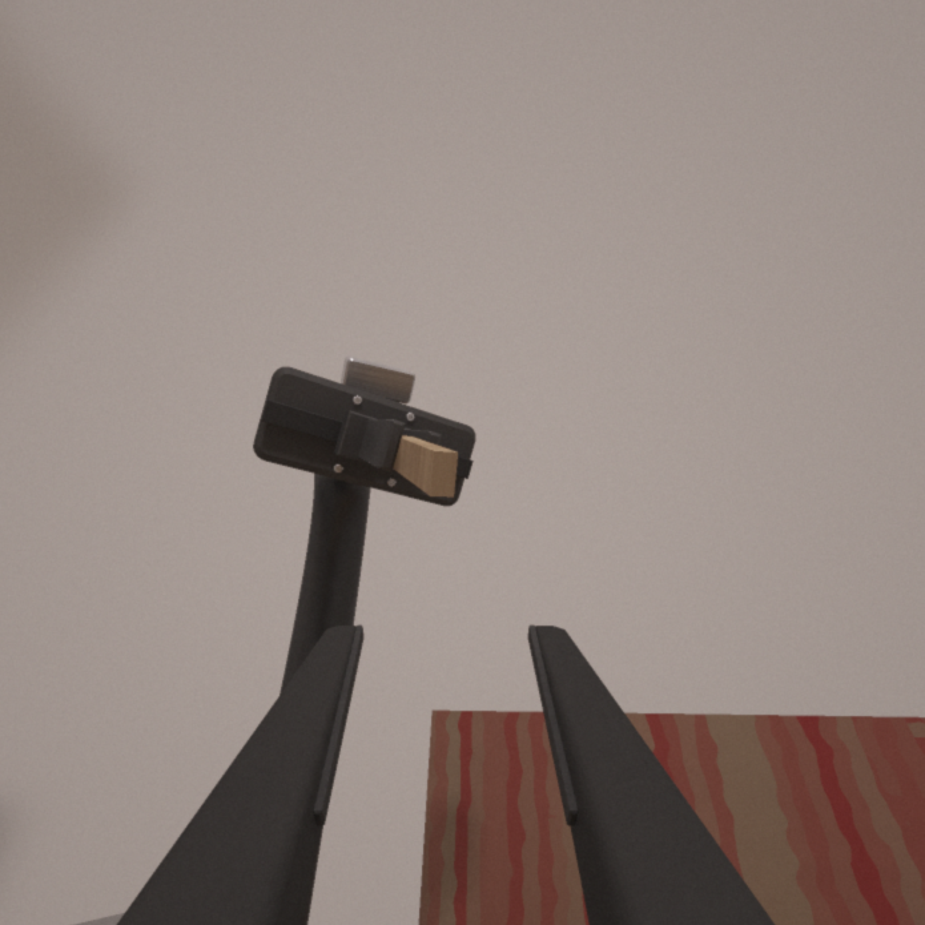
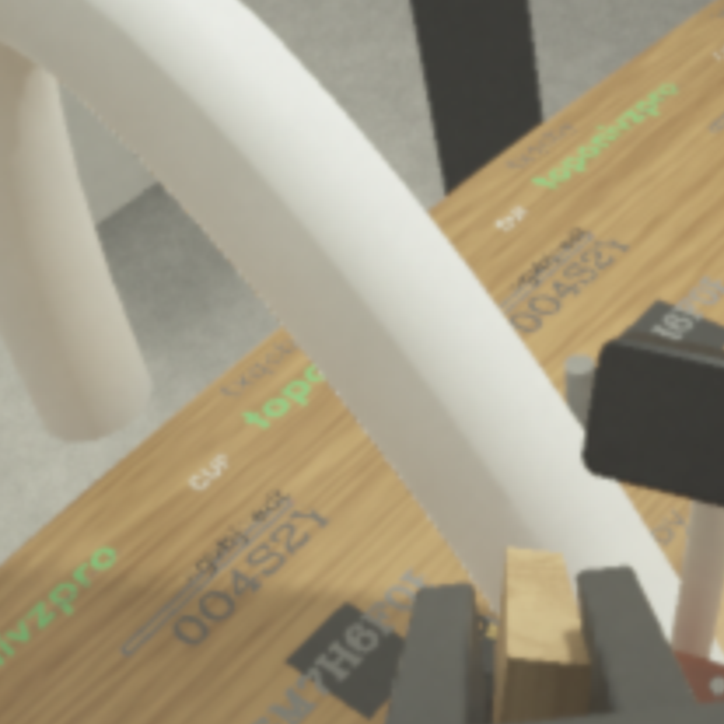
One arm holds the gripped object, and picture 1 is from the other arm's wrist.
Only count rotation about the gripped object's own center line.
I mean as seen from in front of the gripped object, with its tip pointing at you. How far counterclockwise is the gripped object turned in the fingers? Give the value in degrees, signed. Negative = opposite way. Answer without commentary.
12

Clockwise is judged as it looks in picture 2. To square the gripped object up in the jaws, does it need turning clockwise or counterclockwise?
counterclockwise

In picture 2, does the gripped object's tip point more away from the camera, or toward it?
away
